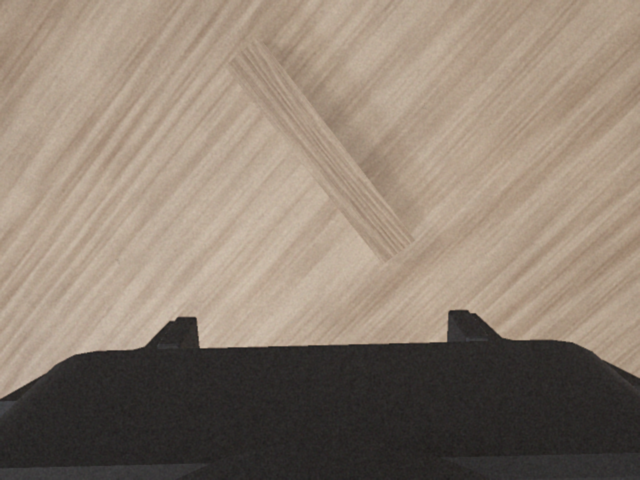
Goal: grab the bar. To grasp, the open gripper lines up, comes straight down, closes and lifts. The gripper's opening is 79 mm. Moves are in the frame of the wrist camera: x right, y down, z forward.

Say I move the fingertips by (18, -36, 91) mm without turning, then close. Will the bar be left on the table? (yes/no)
no

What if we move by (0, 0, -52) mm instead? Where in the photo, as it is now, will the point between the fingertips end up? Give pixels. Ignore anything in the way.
(324, 397)

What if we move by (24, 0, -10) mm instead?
(403, 350)

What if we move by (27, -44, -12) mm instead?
(414, 205)

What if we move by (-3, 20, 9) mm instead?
(313, 396)

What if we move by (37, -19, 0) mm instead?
(438, 284)

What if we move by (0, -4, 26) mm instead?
(322, 318)

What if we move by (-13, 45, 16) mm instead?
(285, 462)

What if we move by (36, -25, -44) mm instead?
(482, 274)
